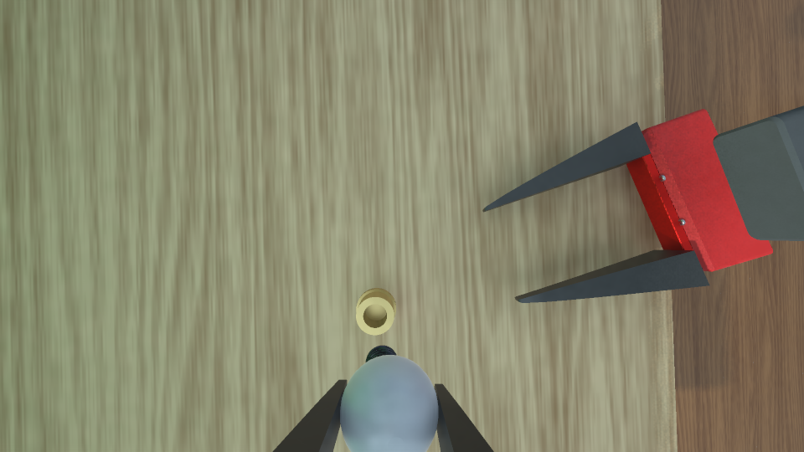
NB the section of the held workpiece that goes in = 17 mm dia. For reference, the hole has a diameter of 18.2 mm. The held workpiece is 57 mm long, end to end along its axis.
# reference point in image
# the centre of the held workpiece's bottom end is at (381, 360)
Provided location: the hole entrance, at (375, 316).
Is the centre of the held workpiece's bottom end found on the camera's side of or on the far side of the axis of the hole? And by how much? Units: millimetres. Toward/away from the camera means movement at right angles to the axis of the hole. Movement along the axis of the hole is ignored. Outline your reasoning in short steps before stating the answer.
Leading end at (381, 360), hole at (375, 316)
Gap along the axis ≈ 67.9 mm
Pushed straight in, it lands at (384, 318)
Its miss has a component of 1.6 px away from the camera
Scale that way ≈ 1.32 px/mm
Offset = 1.6 / 1.32 = 1.2 mm
Answer: 1.2 mm to the far side

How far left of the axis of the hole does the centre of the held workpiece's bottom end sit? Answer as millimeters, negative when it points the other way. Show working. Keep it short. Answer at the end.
Leading end at (381, 360), hole at (375, 316)
Gap along the axis ≈ 67.9 mm
Pushed straight in, it lands at (384, 318)
Its miss has a component of 9.5 px right
Scale that way ≈ 1.31 px/mm
Offset = 9.5 / 1.31 = 7.3 mm
Answer: -7.3

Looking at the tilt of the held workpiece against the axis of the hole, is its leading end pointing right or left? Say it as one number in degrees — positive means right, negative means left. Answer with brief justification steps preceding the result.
Leading end at (381, 360)
50 mm back along its center line: (393, 429)
If it were straight, that would be at (376, 429)
The difference has a component of 16.2 px right
At about 2.9 px/mm, that's 16.2 / 2.9 = 5.6 mm
Its tail end leans asin(5.6 / 50) = 6° that way, so its leading end points left
Answer: -6

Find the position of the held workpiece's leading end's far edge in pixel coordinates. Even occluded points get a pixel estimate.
(379, 375)

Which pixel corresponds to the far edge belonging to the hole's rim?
(373, 327)

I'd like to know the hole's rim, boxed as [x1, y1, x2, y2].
[363, 304, 387, 328]

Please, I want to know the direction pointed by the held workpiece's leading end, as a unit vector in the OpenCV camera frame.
[-0.15, 0.00, 0.99]

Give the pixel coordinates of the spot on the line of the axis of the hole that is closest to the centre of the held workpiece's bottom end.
(368, 356)
